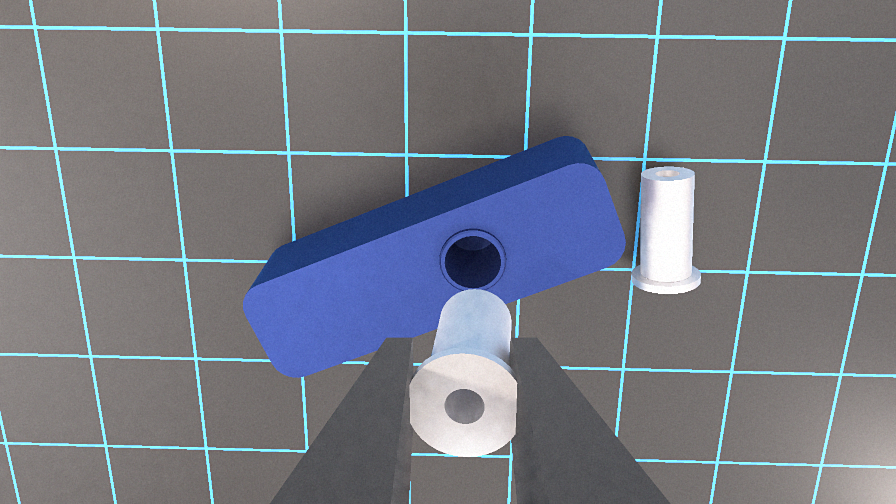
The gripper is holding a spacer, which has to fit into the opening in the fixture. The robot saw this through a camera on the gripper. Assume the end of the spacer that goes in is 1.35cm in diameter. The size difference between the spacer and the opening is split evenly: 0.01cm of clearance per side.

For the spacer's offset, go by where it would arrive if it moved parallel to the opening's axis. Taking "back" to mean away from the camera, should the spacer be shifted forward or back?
back
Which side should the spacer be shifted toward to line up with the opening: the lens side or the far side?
the far side
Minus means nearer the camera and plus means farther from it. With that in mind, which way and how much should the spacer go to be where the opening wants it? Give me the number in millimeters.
+6.1 mm
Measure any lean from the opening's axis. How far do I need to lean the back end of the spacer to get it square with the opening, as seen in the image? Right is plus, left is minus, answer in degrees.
3°
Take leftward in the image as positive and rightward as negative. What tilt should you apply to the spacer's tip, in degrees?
3°
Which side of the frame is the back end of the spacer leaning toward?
Left
